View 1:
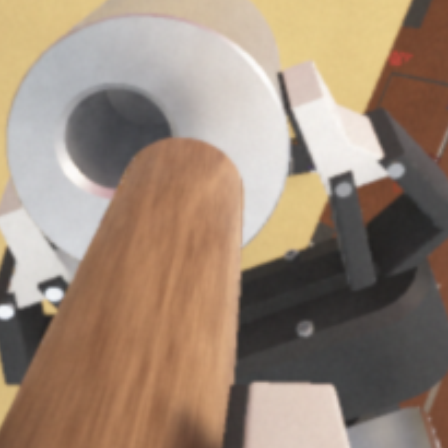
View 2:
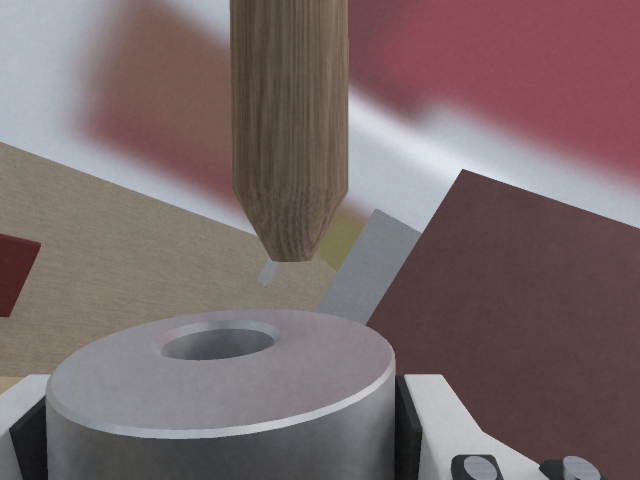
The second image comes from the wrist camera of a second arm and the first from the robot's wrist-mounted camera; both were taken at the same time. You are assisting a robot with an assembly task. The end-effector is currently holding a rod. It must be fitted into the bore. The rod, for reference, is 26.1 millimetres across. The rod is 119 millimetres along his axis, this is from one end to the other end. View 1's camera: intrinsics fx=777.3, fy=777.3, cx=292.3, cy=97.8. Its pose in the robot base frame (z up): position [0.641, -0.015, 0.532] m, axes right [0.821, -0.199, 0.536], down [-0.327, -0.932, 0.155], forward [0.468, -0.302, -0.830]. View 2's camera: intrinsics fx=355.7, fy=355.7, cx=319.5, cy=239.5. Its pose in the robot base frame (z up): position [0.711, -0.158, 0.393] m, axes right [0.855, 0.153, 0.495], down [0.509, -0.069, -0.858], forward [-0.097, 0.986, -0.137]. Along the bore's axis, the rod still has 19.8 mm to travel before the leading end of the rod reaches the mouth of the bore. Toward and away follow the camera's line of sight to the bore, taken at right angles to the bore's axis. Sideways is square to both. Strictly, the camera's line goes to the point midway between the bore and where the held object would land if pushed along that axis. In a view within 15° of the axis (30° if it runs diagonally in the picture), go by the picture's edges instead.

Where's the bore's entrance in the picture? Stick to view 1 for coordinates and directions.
(117, 142)
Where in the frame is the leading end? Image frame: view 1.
(189, 169)
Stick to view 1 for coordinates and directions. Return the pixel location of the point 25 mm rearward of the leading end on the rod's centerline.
(177, 214)
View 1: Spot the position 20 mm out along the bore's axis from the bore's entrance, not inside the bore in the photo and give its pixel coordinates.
(102, 171)
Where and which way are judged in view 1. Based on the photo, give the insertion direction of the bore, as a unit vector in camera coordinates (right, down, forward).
[-0.04, -0.27, 0.96]
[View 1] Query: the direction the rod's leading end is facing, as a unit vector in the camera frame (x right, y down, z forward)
[-0.03, -0.27, 0.96]
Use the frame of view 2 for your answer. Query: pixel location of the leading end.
(291, 260)
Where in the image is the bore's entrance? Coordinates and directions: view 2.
(219, 336)
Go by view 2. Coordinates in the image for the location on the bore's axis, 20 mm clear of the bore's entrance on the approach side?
(218, 256)
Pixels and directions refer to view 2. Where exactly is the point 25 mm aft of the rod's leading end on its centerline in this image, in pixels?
(290, 149)
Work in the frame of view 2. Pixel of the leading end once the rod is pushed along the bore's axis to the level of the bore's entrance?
(291, 345)
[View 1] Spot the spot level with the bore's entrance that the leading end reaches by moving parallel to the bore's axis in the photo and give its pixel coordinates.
(196, 141)
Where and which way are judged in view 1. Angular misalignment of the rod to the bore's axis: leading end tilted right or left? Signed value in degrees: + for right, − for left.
1
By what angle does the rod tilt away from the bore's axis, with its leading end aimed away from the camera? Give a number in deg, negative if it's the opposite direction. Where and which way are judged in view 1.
0
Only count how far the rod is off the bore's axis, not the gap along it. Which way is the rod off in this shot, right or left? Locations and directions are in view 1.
It's off to the right.
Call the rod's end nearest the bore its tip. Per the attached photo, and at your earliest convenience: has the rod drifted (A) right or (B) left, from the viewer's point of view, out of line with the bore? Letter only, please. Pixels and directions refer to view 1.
A
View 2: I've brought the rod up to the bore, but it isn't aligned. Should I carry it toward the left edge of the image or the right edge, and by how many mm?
The left edge, 17.0 mm
